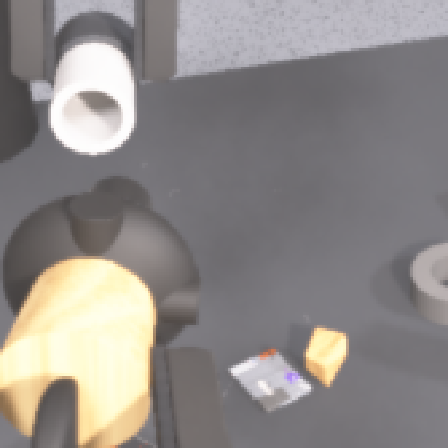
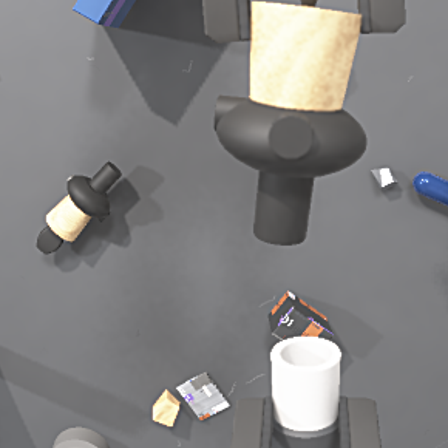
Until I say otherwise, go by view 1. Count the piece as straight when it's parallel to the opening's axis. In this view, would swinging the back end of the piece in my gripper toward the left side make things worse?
Yes
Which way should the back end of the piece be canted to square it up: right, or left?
It should be canted right.
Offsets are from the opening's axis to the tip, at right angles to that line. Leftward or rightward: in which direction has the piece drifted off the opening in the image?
Rightward
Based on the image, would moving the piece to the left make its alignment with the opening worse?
No
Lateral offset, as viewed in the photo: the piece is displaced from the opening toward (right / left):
Right
